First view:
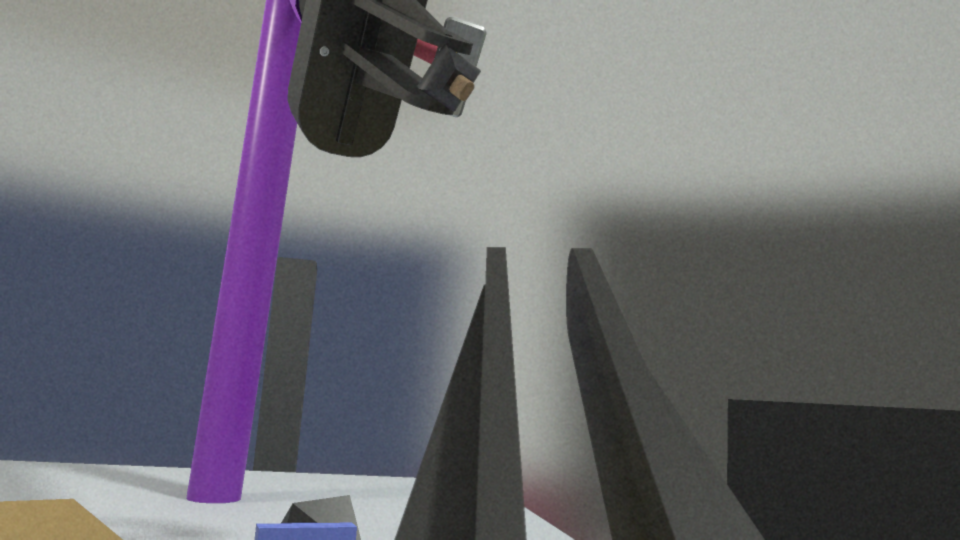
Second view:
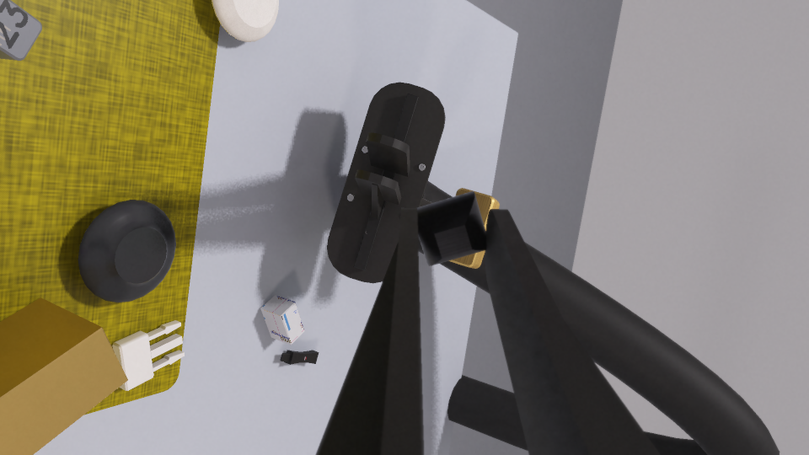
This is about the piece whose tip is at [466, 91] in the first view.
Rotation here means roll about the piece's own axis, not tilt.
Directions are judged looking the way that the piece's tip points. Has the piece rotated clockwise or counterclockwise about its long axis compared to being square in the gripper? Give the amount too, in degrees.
18 degrees counterclockwise
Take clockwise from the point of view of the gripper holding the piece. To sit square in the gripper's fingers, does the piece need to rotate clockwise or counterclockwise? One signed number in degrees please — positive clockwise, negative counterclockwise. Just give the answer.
18
